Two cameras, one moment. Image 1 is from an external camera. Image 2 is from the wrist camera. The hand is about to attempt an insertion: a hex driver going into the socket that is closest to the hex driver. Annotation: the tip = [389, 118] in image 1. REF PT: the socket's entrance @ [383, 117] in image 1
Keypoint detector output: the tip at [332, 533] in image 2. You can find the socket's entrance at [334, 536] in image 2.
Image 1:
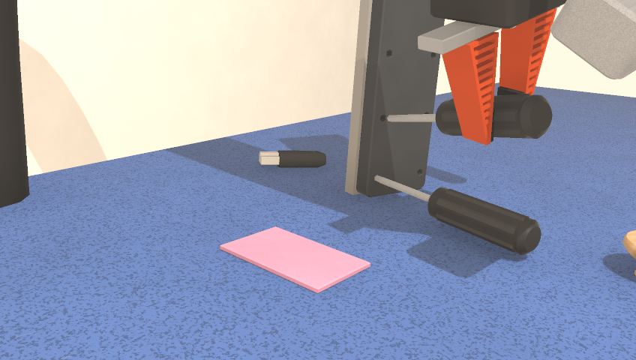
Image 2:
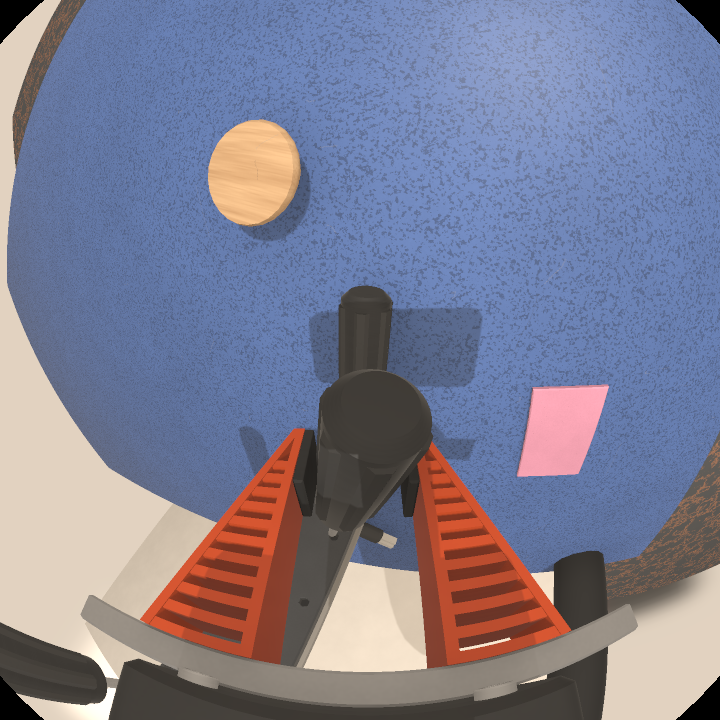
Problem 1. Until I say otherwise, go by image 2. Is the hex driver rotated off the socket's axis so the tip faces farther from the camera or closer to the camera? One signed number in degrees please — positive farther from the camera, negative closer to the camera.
14
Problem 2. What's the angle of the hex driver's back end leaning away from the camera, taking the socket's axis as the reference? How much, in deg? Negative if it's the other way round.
-14
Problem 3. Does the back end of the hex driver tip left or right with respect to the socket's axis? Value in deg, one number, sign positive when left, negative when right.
-5
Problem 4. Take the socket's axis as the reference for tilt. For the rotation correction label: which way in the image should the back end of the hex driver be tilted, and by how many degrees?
Left, 5°
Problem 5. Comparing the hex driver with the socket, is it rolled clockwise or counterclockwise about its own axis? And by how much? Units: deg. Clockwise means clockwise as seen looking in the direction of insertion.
Hard to tell from this view: somewhere between 11° counterclockwise and 44° counterclockwise. I'd look again from closer, or from another side.
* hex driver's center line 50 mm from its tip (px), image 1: [435, 117]
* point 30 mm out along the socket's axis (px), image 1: [414, 126]
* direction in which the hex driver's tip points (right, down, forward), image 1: [-0.42, -0.09, 0.90]
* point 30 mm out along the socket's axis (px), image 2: [331, 513]
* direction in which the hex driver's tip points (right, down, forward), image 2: [-0.15, 0.67, 0.72]
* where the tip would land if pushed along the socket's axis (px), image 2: [332, 537]
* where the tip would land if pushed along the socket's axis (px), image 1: [383, 116]
